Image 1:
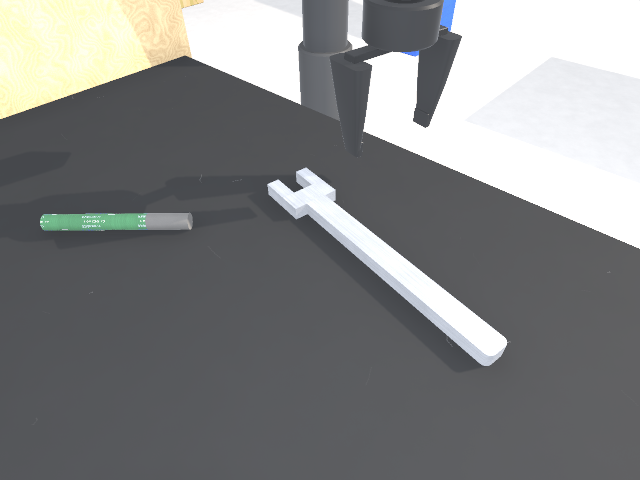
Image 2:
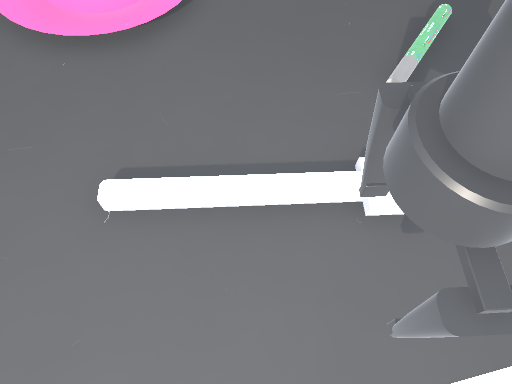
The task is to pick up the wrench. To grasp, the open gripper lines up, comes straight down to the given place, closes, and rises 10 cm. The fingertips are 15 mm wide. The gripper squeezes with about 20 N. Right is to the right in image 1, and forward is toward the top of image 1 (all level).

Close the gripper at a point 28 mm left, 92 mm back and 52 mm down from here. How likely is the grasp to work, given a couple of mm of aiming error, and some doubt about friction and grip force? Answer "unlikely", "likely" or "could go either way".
likely

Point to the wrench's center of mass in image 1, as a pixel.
(362, 242)
